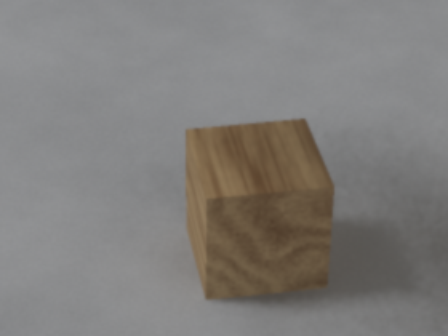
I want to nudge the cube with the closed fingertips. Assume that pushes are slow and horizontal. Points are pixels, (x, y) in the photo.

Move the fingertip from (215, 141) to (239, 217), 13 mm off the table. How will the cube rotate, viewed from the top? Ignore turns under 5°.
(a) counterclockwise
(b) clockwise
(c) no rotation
a
